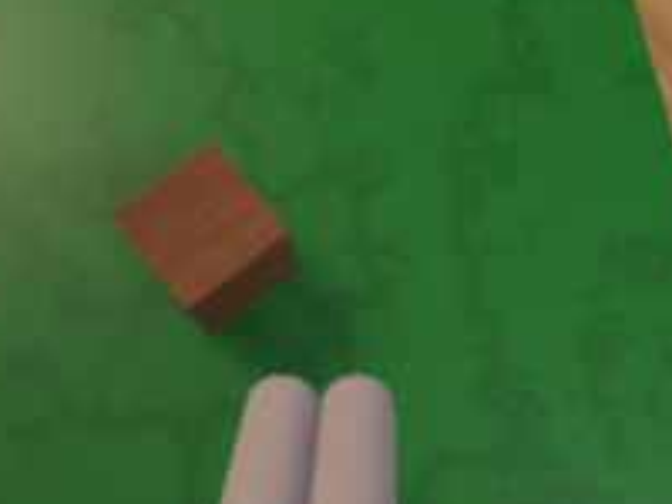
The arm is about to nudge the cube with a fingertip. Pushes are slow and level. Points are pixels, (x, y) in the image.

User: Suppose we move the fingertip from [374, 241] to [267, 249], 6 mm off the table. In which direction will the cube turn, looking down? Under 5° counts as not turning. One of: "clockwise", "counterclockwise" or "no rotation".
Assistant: clockwise
